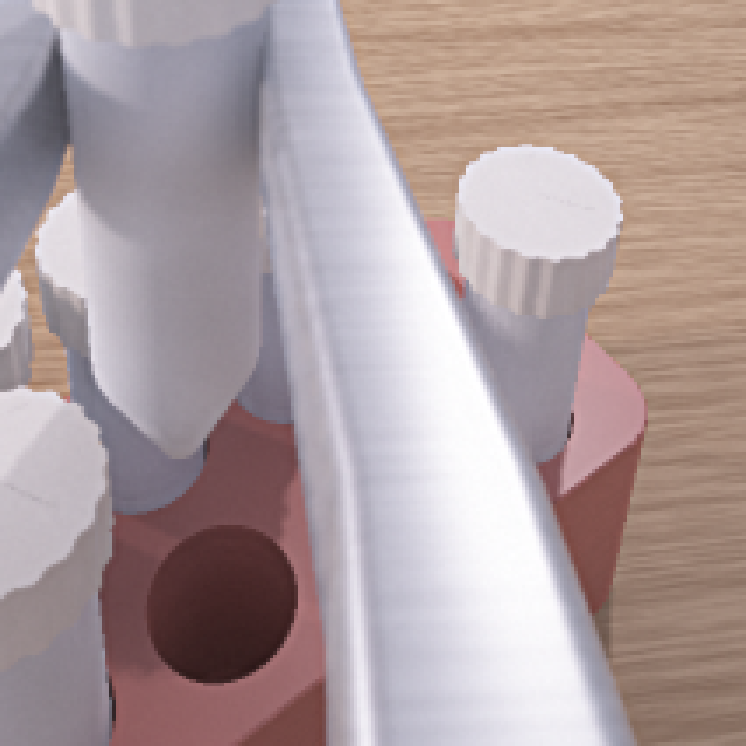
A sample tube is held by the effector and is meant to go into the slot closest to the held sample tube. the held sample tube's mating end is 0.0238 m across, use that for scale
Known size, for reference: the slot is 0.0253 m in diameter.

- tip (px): [181, 440]
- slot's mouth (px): [222, 599]
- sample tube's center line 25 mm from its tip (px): [176, 326]
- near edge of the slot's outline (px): [227, 683]
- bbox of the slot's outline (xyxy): [145, 524, 297, 684]
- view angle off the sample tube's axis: 34.5°
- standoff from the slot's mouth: 39.1 mm
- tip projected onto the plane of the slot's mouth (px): [189, 600]
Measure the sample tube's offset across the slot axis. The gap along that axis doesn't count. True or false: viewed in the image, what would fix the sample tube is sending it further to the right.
True
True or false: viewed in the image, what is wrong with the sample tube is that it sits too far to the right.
False
